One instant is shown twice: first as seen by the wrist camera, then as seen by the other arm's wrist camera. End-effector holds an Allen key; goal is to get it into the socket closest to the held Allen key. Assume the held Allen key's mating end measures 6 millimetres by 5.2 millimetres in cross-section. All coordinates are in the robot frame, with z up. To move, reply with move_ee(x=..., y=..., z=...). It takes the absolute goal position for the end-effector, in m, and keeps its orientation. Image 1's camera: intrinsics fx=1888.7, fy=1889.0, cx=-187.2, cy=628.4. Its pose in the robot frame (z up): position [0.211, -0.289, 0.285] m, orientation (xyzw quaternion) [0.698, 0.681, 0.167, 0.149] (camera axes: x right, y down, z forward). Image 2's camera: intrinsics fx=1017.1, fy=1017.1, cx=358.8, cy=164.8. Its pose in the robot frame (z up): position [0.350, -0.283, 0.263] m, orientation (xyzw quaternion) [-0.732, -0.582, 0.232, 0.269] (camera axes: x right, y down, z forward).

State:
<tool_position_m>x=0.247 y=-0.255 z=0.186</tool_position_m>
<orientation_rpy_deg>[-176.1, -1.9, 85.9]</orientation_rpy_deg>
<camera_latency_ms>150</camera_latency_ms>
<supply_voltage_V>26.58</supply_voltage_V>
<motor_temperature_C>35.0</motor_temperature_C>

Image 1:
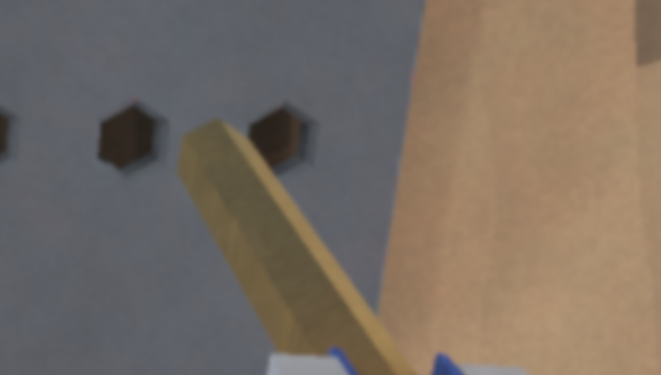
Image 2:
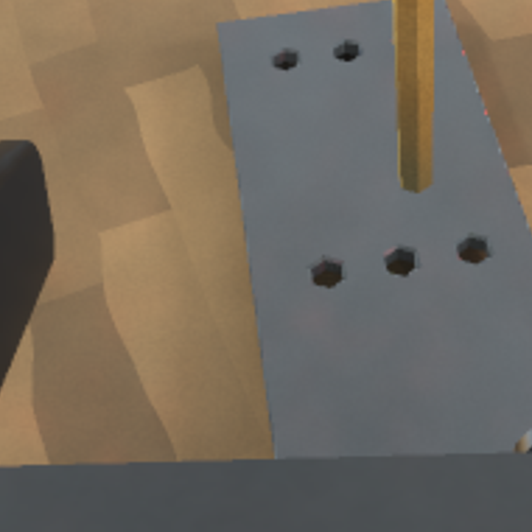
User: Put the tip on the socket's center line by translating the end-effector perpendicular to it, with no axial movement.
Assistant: move_ee(x=0.250, y=-0.258, z=0.186)
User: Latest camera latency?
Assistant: 150 ms
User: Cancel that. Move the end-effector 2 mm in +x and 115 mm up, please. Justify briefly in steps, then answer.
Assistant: Now at x=0.247 y=-0.255 z=0.186
Move by x=0.002 y=0.000 z=0.115
x: 0.247 + 0.002 = 0.249
y: -0.255 + 0.000 = -0.255
z: 0.186 + 0.115 = 0.301
Final answer: move_ee(x=0.249, y=-0.255, z=0.301)
